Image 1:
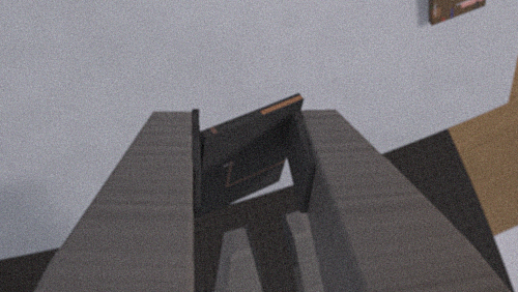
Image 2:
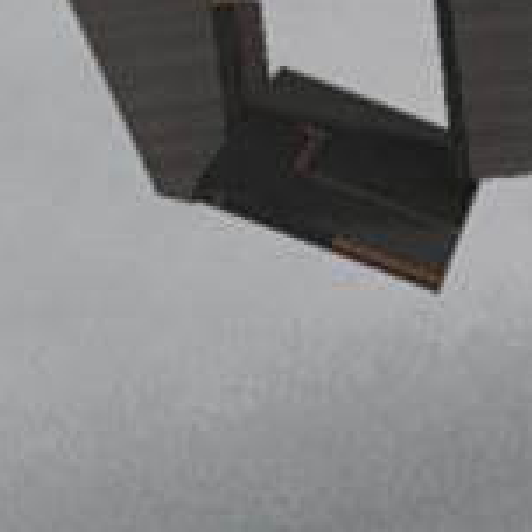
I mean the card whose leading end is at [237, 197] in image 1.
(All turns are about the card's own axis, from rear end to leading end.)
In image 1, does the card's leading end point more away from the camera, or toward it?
Away

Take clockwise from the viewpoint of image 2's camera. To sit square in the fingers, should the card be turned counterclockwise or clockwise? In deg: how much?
27° counterclockwise
